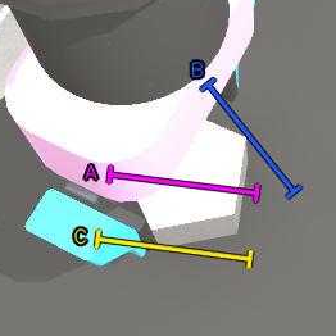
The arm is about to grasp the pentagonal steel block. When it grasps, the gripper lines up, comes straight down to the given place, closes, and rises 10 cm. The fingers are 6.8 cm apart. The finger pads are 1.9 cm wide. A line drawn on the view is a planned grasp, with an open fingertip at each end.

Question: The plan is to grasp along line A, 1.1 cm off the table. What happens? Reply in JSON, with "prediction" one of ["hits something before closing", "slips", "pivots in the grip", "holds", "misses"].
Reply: {"prediction": "holds"}
